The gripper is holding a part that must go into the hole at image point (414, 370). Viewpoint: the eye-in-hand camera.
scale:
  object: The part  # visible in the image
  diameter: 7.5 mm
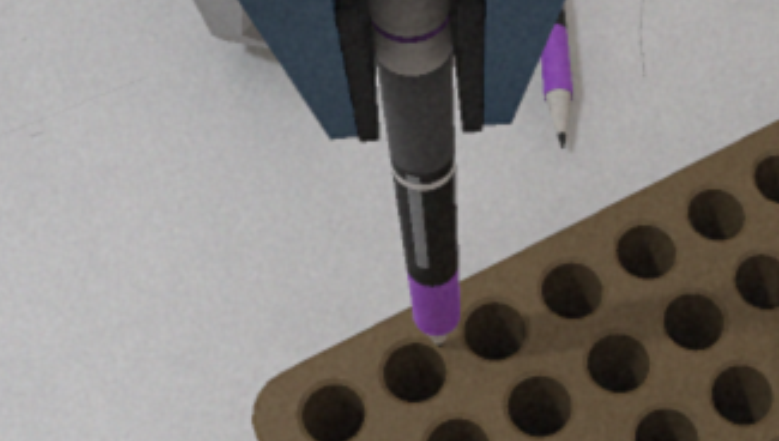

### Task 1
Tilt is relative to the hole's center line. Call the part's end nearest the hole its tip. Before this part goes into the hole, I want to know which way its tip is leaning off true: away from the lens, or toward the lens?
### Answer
Away from the lens
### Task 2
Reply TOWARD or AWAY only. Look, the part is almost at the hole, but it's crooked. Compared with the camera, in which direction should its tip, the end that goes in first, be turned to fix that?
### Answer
TOWARD
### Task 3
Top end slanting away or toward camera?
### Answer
toward
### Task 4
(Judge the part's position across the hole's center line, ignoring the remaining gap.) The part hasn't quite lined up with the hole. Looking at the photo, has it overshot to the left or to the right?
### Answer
It has overshot to the right.
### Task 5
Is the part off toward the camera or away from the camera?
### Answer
away from the camera
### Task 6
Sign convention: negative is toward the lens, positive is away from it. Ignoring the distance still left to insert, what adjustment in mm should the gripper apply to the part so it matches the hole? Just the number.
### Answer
-3.6
